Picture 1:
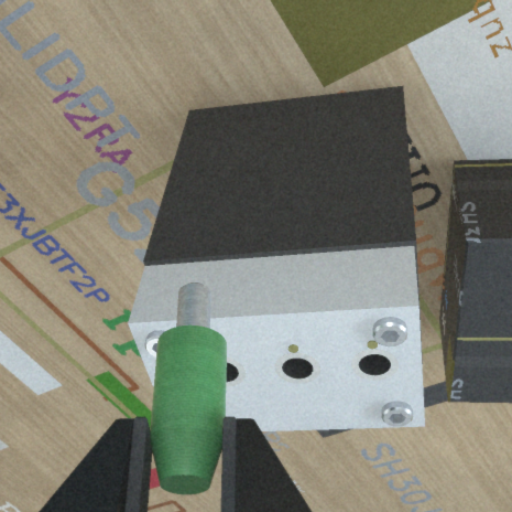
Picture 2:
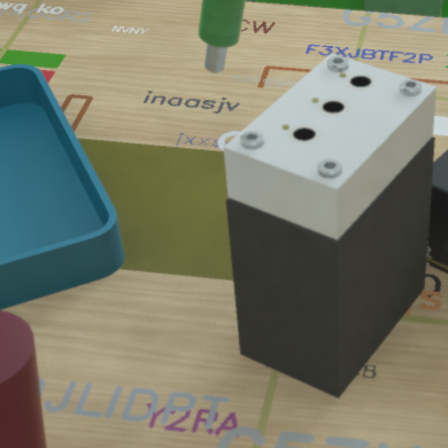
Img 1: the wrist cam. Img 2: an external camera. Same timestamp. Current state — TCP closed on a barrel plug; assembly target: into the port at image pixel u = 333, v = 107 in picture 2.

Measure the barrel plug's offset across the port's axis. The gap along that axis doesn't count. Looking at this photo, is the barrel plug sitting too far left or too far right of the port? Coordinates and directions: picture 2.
It's sitting too far left.
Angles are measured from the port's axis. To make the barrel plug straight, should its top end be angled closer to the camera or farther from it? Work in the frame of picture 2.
It should be angled farther from the camera.
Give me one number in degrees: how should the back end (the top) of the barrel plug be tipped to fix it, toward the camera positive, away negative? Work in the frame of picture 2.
-4°
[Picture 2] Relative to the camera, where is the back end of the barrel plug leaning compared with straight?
Toward the camera
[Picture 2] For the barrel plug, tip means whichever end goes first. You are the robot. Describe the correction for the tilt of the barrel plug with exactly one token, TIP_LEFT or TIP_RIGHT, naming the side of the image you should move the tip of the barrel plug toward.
TIP_RIGHT
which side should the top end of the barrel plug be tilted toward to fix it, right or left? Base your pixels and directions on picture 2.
left
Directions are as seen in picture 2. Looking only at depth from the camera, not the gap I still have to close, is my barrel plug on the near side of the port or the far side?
It's on the far side.
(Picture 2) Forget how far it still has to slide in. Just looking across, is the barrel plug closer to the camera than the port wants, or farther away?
farther away
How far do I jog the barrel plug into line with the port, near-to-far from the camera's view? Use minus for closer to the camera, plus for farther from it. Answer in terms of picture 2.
-7.4 mm
